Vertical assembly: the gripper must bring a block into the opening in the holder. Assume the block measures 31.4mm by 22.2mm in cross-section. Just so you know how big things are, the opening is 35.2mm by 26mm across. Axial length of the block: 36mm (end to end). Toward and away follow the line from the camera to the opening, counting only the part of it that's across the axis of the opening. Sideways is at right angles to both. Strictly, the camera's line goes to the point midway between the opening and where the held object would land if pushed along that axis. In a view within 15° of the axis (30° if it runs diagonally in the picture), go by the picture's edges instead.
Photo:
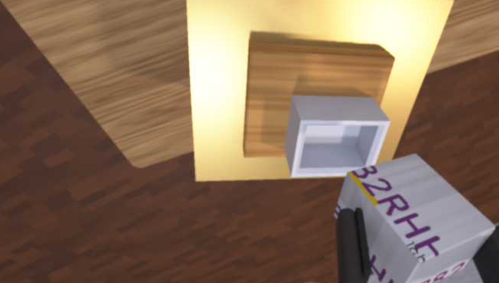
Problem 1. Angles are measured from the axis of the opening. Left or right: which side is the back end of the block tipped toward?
Right
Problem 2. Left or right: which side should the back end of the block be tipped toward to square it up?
Left
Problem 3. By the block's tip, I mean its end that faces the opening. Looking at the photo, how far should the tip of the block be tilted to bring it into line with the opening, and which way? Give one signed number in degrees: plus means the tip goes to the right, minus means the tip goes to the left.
13°
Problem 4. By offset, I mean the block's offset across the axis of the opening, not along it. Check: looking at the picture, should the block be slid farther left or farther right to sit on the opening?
Farther left
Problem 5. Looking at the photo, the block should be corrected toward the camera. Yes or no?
No
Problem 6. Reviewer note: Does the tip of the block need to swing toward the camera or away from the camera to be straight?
The tip needs to swing 10° away from the camera.
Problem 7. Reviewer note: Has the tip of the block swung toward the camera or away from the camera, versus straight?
The tip has swung 10° toward the camera.
